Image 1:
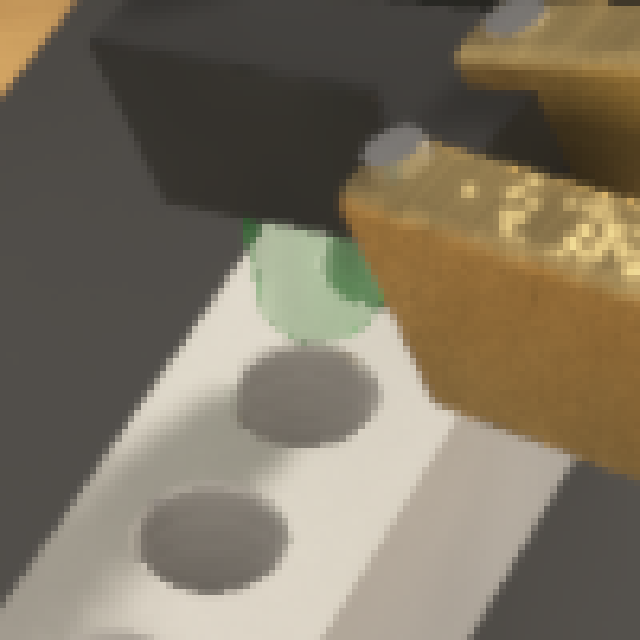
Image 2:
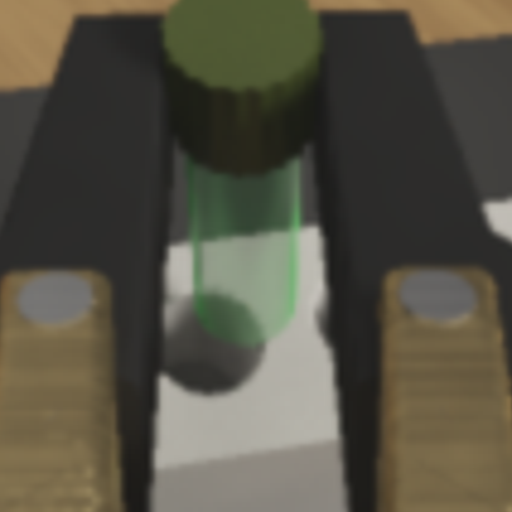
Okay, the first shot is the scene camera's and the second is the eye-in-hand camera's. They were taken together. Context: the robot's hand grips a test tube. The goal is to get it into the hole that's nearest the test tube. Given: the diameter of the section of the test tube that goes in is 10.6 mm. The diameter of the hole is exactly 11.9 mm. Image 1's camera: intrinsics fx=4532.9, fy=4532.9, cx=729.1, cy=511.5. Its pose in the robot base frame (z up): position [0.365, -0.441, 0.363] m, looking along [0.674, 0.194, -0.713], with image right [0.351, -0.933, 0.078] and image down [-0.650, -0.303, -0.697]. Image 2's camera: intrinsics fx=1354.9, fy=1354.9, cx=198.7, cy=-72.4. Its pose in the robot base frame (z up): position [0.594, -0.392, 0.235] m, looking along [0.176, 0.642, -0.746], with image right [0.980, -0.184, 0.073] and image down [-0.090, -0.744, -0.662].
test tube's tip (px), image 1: [322, 302]
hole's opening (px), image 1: [304, 394]
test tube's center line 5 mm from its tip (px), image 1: [315, 260]
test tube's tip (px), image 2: [245, 303]
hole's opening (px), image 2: [206, 340]
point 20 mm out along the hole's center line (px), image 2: [221, 251]
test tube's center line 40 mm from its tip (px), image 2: [241, 54]
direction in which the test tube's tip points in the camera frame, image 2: [0.03, 0.72, 0.69]
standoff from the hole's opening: 7.5 mm
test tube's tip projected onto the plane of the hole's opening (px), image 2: [238, 335]
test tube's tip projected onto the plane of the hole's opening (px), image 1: [321, 366]
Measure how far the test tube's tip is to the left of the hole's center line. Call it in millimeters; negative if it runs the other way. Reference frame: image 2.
-3.4
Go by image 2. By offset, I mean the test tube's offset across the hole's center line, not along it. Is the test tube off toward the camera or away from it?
away
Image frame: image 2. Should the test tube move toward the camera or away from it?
toward
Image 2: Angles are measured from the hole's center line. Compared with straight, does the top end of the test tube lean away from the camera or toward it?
away
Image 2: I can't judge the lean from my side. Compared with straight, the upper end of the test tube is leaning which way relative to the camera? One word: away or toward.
away
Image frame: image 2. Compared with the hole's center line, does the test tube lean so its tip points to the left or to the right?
right
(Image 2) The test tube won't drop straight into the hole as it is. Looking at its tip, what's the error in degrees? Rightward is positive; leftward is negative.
+7°
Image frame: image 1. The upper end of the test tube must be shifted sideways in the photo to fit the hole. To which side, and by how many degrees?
Right, 7°
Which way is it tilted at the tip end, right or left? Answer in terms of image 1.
right
